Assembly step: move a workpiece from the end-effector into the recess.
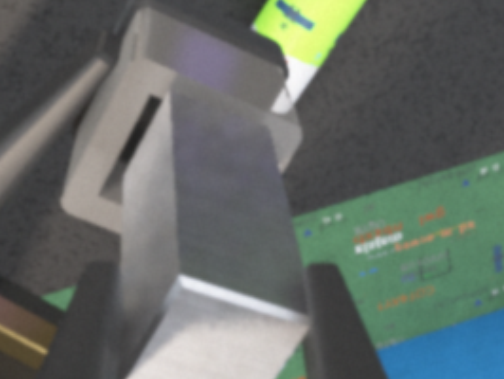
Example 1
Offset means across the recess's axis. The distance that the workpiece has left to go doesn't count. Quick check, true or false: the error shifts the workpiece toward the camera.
True
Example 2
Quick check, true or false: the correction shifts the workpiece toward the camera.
False
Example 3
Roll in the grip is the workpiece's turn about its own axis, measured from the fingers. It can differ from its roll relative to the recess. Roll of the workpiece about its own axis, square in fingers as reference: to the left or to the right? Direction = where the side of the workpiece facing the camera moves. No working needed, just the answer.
right
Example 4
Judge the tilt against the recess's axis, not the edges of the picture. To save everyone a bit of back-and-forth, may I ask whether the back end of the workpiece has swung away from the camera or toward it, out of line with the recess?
Away
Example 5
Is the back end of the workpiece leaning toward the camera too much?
No
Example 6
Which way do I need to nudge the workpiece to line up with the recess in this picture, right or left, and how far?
Left, 3 mm
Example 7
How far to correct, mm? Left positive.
3 mm
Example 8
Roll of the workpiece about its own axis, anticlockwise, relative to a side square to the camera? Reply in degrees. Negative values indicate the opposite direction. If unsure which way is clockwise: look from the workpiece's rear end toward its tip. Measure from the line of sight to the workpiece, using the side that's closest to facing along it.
-30
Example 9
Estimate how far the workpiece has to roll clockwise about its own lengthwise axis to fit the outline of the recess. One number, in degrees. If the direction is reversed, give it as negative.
1
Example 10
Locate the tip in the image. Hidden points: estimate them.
[195, 149]
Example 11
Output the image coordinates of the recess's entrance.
[180, 169]
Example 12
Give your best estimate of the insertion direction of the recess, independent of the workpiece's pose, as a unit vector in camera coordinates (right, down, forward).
[-0.03, -0.34, 0.94]
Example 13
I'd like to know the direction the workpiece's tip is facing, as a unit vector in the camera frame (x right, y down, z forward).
[-0.07, -0.44, 0.90]
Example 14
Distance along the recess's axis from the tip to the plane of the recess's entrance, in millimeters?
2 mm
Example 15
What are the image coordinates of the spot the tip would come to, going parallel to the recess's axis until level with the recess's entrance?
[195, 143]
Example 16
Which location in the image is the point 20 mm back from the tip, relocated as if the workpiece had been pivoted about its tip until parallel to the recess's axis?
[198, 212]
